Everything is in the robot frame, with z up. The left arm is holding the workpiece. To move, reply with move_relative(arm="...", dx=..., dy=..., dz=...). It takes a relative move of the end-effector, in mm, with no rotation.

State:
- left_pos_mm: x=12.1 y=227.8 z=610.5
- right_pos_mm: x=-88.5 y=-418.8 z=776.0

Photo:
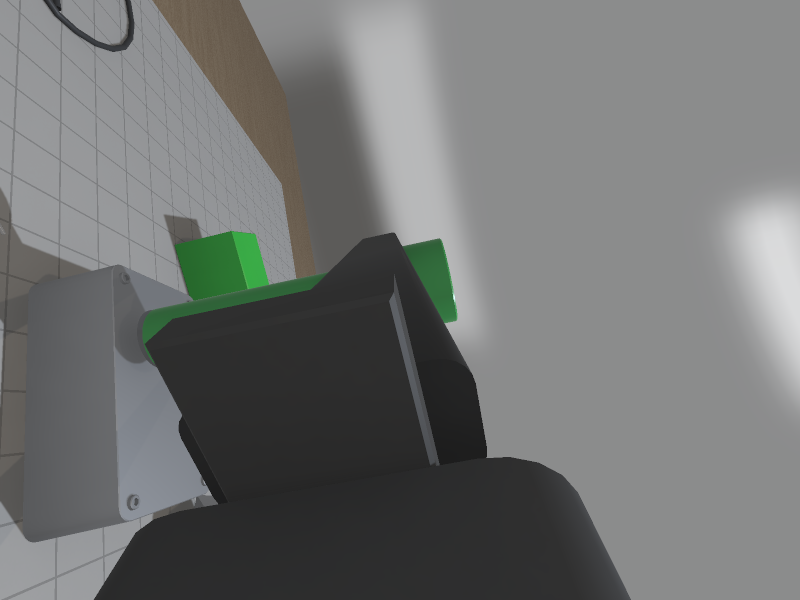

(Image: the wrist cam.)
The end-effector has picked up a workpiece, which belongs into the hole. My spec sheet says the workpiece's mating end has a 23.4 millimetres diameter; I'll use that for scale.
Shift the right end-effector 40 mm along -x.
move_relative(arm="right", dx=-40.0, dy=0.0, dz=0.0)
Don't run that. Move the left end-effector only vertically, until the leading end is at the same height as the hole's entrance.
move_relative(arm="left", dx=0.0, dy=0.0, dz=-10.1)
